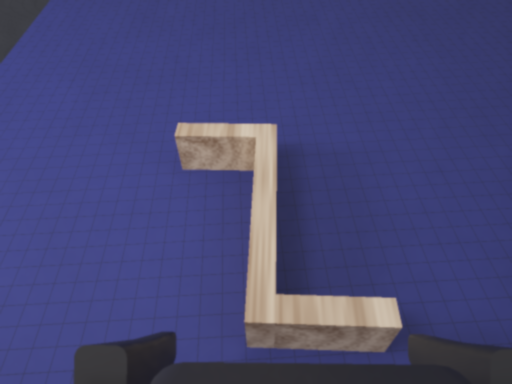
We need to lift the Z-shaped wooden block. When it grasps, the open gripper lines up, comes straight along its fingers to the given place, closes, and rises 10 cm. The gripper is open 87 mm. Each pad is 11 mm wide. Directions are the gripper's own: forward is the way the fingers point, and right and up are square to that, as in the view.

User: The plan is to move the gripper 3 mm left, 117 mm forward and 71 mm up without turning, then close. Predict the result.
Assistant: It's held firmly, and lifts cleanly.

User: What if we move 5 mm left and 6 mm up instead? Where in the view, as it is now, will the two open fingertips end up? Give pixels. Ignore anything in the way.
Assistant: (162, 328) and (393, 330)
